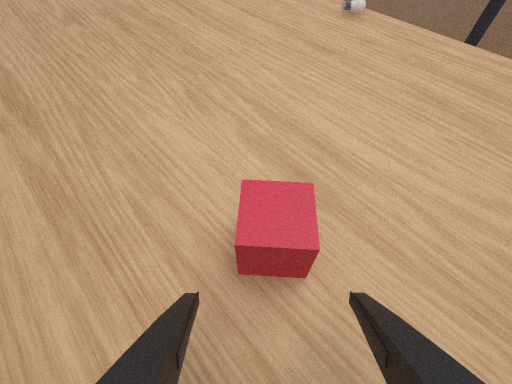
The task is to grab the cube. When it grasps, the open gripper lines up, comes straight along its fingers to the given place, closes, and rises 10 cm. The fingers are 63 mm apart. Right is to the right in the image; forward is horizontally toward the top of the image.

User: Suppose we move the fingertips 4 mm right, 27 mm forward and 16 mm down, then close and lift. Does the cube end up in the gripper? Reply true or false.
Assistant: false

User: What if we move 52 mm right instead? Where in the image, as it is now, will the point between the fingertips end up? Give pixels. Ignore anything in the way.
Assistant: [396, 297]
